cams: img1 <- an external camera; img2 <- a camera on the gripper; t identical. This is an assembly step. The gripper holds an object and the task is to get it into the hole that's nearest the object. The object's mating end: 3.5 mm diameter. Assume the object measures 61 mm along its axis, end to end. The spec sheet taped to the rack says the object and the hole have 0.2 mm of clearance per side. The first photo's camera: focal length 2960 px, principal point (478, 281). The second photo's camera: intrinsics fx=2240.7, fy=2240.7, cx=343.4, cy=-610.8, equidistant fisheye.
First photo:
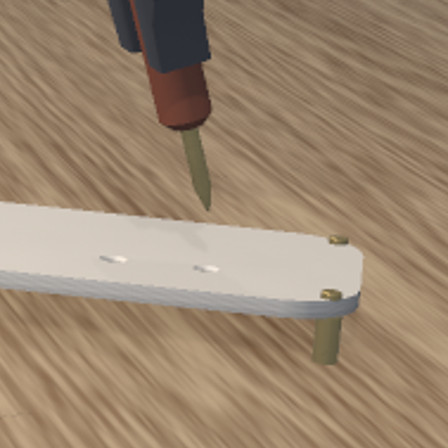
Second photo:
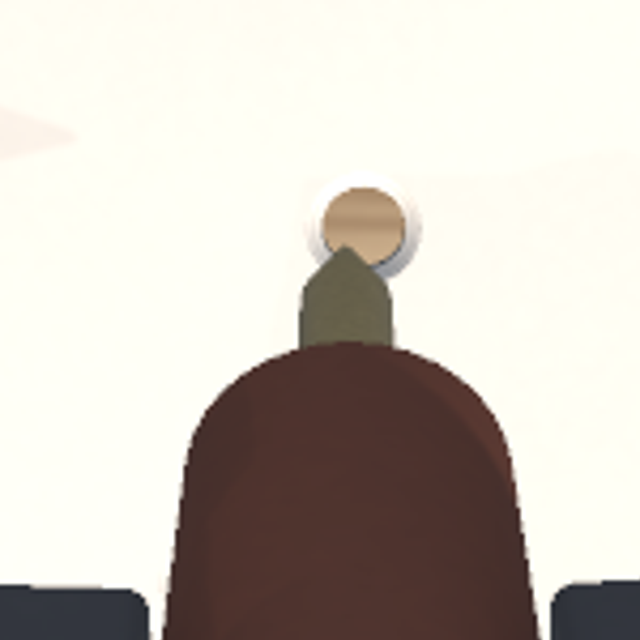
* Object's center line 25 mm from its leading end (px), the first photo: (180, 92)
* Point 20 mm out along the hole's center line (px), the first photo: (215, 169)
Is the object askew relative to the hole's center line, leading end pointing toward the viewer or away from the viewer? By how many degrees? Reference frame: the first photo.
Away, 7°
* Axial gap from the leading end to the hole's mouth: 11.2 mm
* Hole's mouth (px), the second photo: (363, 228)
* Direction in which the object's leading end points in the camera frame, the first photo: [0.19, 0.92, 0.35]
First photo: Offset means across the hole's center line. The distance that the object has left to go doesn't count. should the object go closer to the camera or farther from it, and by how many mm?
closer to the camera, 0.6 mm
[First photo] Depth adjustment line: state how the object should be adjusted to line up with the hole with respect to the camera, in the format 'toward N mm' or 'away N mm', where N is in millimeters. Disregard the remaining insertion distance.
toward 0.6 mm
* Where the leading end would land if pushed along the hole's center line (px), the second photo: (347, 235)
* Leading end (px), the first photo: (208, 212)
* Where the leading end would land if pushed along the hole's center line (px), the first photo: (203, 267)
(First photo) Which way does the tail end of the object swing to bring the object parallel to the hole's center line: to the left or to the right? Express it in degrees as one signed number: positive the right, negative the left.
18
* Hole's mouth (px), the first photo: (206, 268)
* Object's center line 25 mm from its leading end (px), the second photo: (349, 558)
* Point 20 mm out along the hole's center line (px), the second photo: (364, 259)
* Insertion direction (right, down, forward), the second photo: [0.01, 0.31, 0.95]
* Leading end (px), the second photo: (345, 251)
